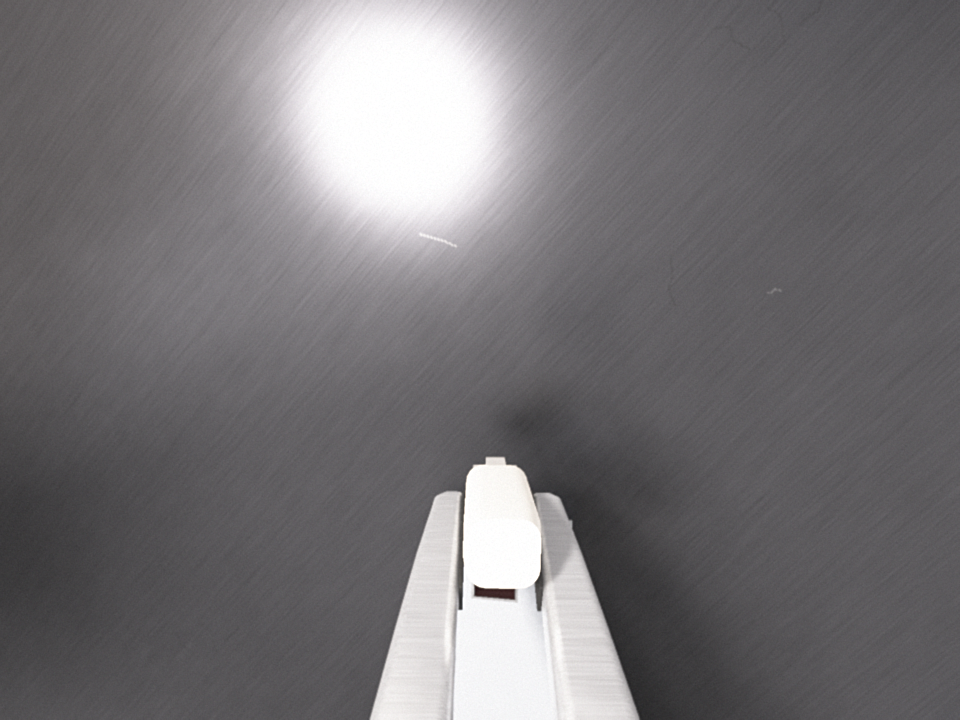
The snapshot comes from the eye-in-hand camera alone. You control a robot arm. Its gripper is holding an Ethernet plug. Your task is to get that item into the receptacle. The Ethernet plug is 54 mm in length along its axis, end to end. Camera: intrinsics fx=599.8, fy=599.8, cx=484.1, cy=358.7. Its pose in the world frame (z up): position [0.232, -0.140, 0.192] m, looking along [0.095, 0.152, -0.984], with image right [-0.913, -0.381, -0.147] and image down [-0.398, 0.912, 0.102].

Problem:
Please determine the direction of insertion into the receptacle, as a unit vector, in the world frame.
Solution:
[0.00, 0.00, -1.00]
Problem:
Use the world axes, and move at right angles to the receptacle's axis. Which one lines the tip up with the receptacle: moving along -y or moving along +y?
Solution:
+y
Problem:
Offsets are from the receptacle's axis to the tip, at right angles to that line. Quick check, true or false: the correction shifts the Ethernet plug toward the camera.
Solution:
False
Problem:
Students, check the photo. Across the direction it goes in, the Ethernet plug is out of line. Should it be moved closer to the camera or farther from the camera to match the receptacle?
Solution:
Farther
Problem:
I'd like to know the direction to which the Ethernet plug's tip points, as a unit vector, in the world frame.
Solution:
[0.13, 0.10, -0.99]
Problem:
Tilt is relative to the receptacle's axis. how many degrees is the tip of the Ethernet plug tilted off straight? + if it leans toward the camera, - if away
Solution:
-5°
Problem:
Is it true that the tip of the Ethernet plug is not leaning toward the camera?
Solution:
Yes
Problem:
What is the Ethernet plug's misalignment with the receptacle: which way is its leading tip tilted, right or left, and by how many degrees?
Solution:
Left, 8 degrees
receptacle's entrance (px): (494, 586)
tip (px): (494, 477)
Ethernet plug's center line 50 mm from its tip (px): (502, 545)
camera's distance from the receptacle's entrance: 18.7 cm
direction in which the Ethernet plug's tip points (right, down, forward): [-0.01, -0.06, 1.00]
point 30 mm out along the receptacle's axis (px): (478, 645)
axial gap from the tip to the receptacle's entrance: 7.6 mm
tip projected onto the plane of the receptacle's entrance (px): (498, 469)
